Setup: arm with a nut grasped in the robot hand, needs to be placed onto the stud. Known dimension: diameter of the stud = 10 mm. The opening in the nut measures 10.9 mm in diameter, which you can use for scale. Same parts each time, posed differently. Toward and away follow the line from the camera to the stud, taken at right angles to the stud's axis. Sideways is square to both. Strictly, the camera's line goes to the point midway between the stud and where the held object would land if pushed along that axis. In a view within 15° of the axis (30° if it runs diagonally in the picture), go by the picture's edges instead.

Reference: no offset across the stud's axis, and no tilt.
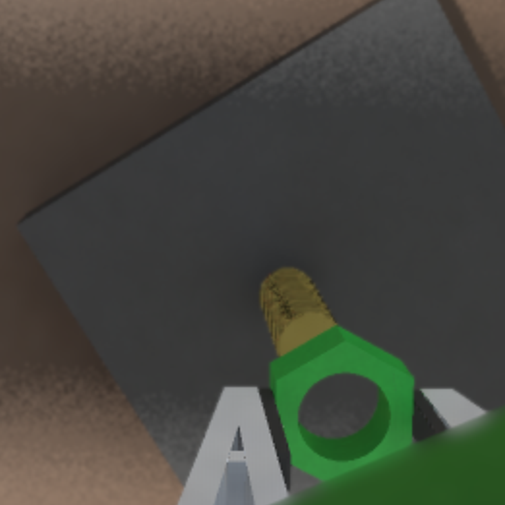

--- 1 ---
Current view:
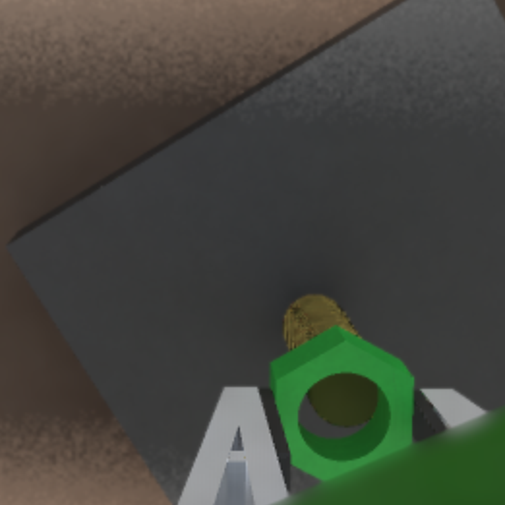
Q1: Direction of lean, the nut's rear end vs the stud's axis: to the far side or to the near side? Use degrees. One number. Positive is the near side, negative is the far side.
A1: 0

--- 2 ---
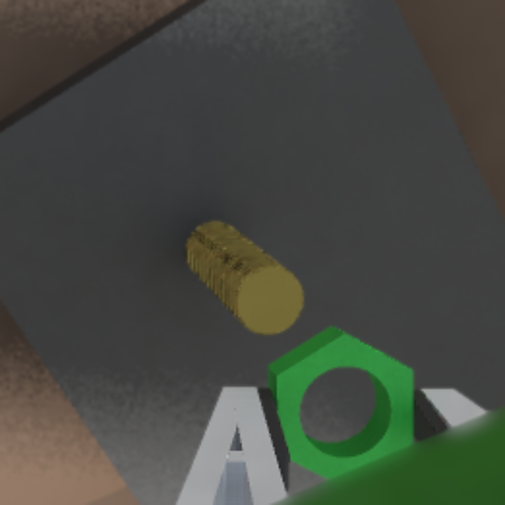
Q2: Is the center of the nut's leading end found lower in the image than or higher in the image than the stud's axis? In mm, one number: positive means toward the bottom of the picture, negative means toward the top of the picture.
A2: +7.9
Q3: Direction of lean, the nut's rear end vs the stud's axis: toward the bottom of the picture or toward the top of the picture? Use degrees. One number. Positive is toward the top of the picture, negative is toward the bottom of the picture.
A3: +8

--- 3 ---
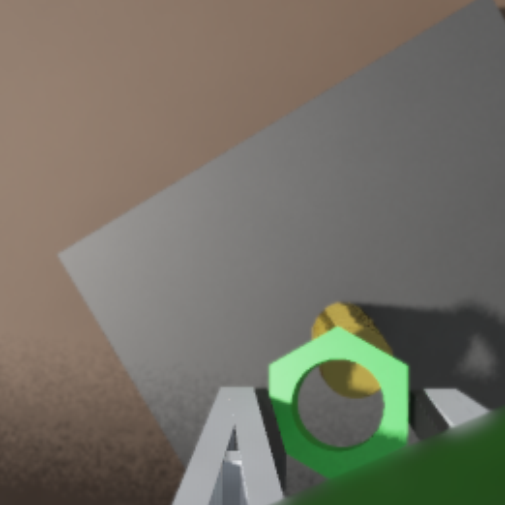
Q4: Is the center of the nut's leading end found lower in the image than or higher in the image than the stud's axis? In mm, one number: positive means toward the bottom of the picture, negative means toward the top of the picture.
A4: +3.6
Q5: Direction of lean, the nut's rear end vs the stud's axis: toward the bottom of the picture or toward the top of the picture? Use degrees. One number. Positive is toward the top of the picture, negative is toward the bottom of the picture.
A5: +8

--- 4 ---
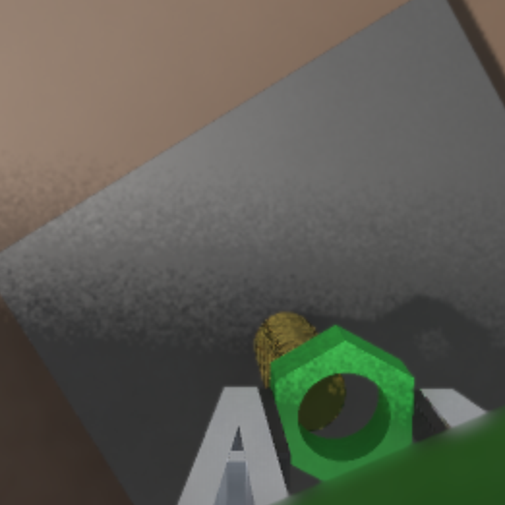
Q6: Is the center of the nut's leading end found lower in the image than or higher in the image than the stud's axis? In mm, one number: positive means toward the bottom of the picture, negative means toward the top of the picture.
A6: 0.0
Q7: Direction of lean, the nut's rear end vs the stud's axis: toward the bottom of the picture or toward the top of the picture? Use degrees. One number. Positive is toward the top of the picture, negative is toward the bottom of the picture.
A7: -4

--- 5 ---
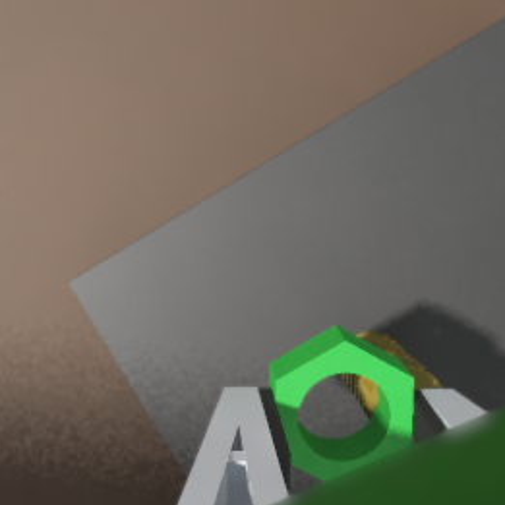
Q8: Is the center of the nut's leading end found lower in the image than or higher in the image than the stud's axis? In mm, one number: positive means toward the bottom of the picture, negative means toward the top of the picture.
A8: -1.2
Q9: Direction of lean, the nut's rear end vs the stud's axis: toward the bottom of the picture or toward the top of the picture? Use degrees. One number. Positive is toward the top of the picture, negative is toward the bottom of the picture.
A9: -6

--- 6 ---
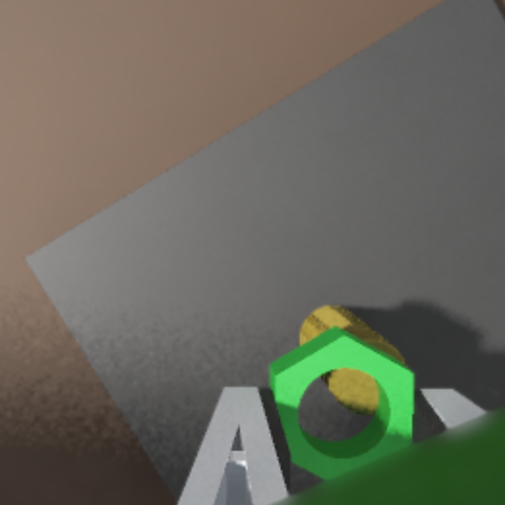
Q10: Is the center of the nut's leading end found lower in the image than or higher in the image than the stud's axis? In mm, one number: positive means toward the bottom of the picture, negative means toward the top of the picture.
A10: +2.5
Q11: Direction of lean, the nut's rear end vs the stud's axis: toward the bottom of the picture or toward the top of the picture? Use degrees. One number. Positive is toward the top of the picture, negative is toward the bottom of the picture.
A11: -1
